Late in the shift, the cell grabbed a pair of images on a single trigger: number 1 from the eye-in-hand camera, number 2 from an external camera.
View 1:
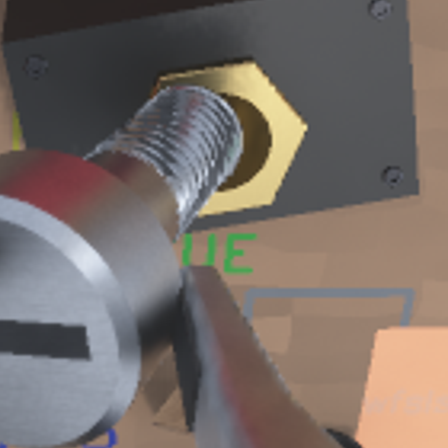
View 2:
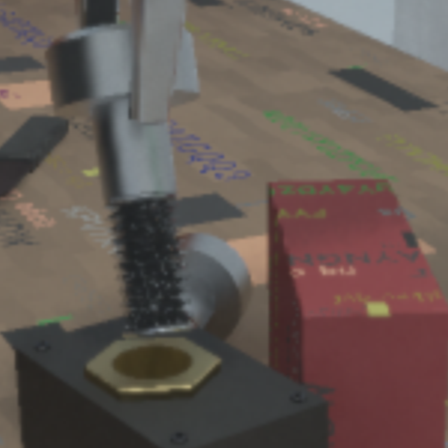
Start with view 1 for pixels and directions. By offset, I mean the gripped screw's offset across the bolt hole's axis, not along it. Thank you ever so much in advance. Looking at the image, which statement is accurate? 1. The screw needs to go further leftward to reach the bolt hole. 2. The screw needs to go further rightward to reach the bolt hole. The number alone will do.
2
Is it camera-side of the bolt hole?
Yes.
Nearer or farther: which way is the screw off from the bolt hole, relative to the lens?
Nearer
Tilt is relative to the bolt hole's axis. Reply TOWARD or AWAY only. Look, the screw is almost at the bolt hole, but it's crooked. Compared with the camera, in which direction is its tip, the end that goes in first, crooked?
AWAY
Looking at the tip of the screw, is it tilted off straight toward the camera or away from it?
Away
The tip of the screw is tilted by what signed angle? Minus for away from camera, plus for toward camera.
-11°
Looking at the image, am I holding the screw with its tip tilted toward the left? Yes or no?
No
